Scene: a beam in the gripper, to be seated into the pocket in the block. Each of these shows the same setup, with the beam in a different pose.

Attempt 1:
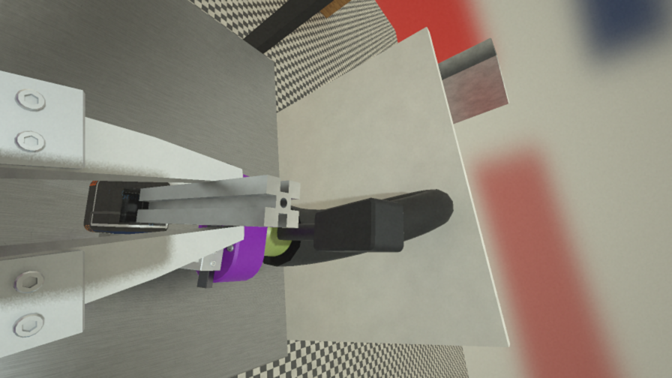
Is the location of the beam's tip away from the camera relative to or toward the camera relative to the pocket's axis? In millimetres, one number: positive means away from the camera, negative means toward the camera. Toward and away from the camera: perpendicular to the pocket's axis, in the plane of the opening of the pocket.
0
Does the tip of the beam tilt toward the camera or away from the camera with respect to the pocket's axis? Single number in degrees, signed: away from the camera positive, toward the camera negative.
0
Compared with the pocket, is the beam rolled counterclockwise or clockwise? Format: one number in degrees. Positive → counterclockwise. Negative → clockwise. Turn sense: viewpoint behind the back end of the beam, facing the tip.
0
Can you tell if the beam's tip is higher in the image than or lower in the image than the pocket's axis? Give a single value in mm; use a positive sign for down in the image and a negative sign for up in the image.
0
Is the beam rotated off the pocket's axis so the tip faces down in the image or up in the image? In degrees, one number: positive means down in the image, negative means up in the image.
0

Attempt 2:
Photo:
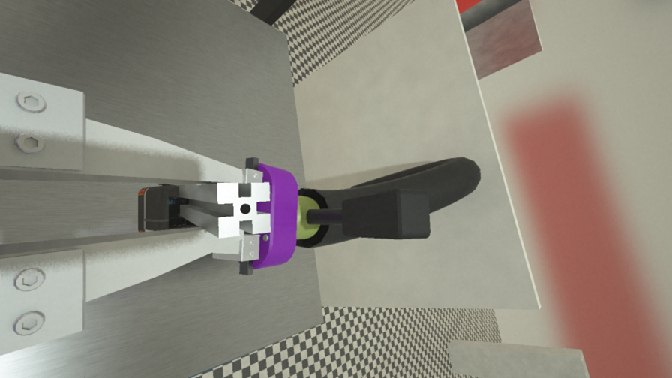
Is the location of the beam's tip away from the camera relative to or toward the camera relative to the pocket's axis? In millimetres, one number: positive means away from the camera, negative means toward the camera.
0
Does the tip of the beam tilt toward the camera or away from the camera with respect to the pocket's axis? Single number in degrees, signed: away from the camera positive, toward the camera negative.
17
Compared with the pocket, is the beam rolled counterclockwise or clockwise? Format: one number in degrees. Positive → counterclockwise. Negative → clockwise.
2
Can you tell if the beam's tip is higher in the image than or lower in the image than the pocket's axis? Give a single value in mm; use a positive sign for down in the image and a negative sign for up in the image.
-6
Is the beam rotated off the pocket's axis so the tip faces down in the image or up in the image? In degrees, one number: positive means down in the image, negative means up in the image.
-3

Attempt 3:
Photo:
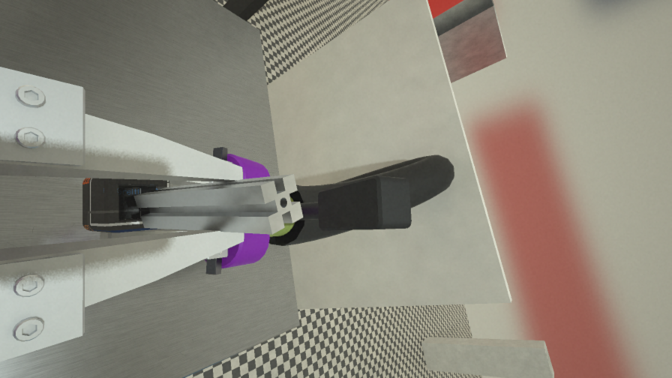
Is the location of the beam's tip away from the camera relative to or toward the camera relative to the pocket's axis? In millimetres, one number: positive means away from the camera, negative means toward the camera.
3
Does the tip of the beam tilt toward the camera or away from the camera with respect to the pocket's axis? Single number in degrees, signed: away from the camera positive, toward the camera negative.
0
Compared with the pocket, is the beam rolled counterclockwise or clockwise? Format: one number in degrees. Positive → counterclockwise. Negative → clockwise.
16
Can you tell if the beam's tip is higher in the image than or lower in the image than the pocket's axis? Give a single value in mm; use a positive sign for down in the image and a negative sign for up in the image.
2
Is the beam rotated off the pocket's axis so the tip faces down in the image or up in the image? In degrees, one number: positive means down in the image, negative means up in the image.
0

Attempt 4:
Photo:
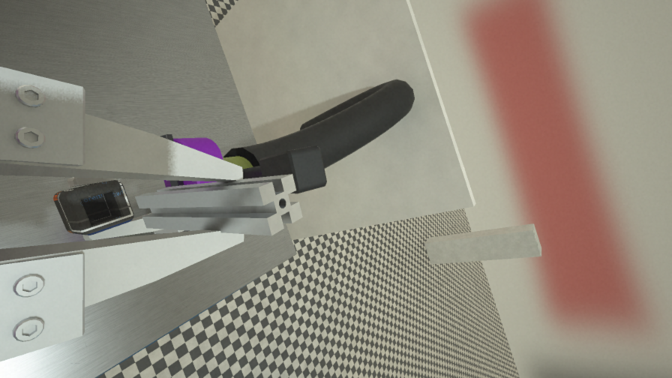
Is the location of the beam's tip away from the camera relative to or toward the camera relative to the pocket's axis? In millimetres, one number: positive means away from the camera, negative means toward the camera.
0
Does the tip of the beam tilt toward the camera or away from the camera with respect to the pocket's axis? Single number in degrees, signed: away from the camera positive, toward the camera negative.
0
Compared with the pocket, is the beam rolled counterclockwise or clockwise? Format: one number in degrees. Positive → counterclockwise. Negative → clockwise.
0
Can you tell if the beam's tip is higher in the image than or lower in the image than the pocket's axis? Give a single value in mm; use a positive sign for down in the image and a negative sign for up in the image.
0
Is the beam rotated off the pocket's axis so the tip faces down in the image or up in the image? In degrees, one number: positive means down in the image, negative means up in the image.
0

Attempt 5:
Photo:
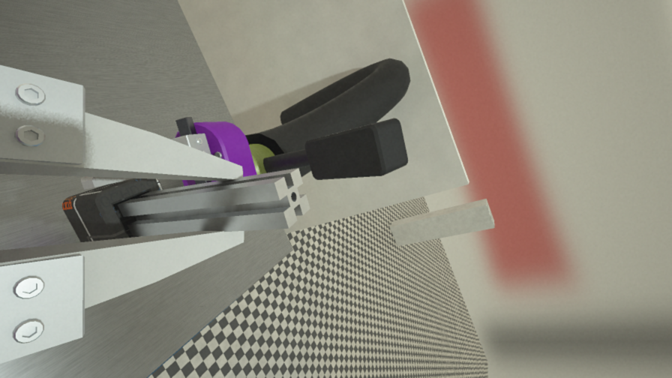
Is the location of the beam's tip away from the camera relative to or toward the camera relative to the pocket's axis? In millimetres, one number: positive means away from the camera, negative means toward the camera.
0
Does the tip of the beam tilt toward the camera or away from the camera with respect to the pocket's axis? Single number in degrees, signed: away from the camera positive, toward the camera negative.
0
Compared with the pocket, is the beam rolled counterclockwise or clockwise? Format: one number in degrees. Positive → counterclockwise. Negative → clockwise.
0
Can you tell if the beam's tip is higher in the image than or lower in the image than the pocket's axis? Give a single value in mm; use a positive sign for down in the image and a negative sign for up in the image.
0
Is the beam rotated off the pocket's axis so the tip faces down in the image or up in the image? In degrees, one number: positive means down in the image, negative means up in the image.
0

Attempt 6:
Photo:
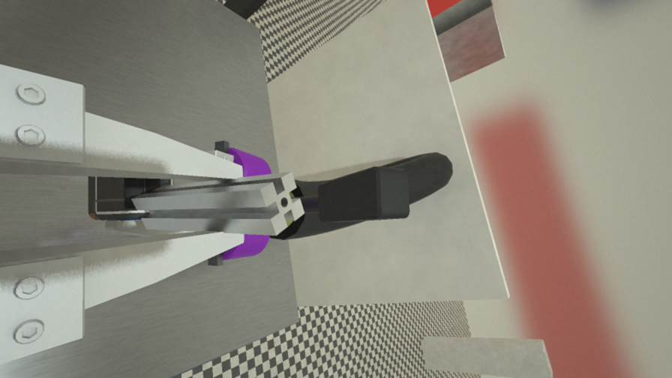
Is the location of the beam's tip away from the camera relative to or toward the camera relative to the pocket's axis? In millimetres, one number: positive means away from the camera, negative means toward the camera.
-1
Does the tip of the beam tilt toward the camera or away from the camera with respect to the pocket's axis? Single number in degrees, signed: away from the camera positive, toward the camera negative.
0
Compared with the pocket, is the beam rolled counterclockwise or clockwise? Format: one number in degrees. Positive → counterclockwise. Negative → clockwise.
23
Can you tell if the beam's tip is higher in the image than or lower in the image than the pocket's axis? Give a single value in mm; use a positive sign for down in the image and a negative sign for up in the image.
8
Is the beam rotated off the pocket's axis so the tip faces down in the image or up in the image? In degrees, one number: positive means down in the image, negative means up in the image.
0

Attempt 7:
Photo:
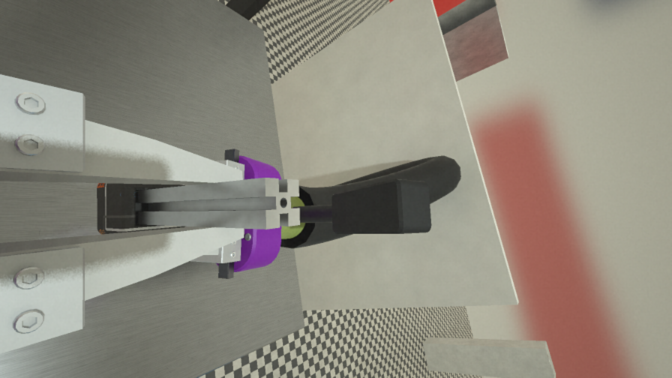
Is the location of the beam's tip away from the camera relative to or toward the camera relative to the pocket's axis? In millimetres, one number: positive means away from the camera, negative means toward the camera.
0
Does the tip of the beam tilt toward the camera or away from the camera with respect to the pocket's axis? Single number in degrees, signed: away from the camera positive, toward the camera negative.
0
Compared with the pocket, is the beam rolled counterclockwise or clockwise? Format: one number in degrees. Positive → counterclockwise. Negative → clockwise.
0
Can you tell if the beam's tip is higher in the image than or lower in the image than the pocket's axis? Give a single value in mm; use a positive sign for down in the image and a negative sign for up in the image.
0
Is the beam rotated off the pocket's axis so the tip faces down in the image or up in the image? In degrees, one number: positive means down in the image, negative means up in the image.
0

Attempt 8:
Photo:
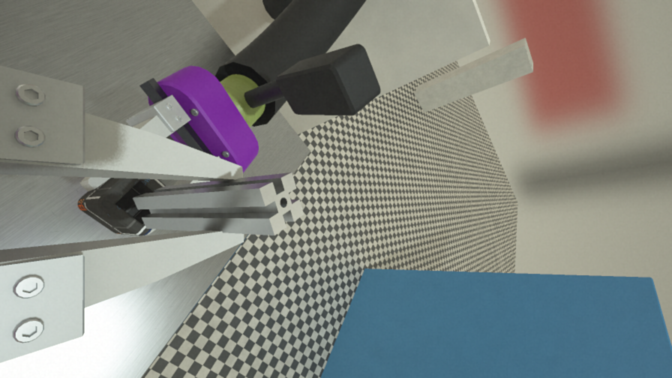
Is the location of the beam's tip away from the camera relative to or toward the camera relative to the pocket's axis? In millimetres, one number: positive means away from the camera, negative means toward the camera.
-2
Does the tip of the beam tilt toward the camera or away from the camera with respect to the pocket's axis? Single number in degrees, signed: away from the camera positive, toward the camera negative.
0
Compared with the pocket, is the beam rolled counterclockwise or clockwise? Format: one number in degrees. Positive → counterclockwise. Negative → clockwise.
-26
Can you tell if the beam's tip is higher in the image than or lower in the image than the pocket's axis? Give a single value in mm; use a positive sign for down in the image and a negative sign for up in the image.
2
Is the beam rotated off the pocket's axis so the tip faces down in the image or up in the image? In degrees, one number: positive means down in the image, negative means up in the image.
0
